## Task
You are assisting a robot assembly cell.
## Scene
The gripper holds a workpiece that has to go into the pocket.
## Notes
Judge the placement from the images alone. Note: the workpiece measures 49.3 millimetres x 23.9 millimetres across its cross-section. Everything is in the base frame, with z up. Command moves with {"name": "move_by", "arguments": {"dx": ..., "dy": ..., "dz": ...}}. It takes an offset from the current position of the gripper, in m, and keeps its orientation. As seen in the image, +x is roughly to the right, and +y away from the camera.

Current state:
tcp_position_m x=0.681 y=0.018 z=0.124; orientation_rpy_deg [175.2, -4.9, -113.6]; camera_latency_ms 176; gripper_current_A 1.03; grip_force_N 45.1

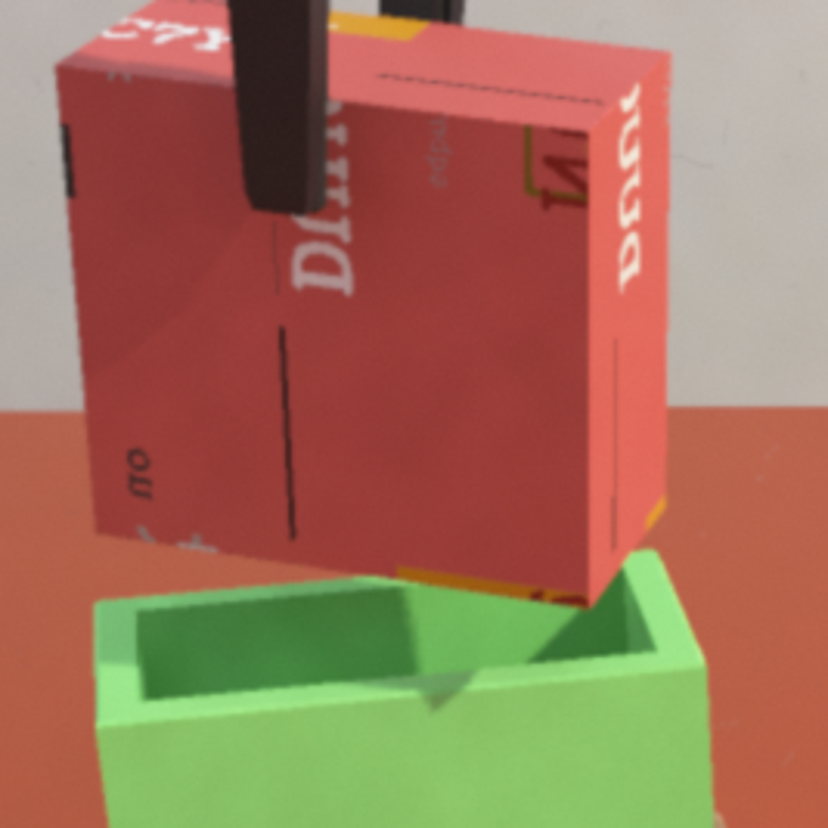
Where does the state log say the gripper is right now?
x=0.681 y=0.018 z=0.124
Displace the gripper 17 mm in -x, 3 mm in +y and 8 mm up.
{"name": "move_by", "arguments": {"dx": -0.017, "dy": 0.003, "dz": 0.008}}
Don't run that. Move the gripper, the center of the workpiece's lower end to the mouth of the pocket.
{"name": "move_by", "arguments": {"dx": 0.000, "dy": 0.005, "dz": -0.013}}
